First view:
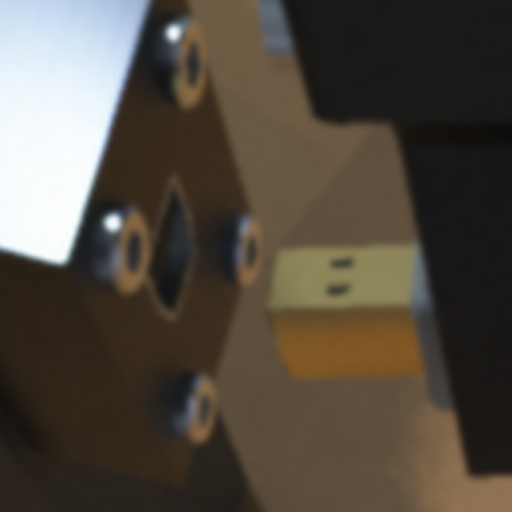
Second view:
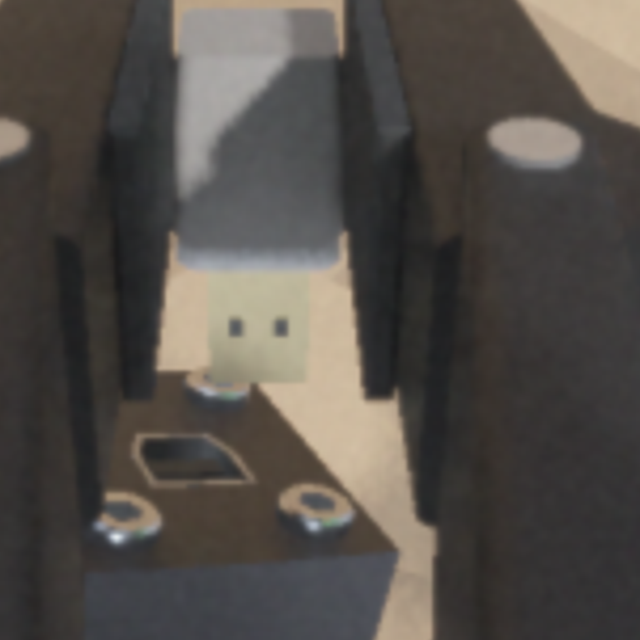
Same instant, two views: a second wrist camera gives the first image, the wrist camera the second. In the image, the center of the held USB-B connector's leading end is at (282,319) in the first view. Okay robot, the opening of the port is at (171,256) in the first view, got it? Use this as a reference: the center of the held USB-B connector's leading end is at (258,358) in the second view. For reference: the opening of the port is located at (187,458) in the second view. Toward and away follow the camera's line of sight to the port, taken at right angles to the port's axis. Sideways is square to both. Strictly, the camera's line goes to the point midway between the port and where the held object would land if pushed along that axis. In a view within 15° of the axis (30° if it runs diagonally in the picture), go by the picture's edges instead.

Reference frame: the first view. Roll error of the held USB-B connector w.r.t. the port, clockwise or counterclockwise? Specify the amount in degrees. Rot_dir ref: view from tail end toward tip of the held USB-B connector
Clockwise, 22 degrees
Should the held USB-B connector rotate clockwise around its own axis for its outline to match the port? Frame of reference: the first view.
No
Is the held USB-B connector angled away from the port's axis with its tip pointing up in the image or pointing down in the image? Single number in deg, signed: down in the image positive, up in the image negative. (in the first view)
16
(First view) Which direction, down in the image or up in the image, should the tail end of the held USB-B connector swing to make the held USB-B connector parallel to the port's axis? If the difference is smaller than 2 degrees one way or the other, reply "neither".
Down
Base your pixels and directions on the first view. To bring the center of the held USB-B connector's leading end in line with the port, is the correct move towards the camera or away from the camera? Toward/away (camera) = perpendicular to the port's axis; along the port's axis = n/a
Away
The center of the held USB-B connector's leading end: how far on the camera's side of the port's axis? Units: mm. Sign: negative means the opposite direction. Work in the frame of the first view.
3.3
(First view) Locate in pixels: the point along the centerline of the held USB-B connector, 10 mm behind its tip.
(401,315)
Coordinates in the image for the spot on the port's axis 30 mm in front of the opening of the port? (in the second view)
(251,134)
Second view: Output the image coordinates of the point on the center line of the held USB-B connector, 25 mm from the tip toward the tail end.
(258,90)
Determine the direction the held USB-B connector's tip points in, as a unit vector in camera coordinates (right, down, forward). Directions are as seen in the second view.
[0.00, 0.93, 0.36]
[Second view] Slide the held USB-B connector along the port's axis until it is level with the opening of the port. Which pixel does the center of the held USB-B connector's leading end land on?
(235,466)
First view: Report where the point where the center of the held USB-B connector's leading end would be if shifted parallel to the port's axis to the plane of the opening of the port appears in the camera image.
(153,285)
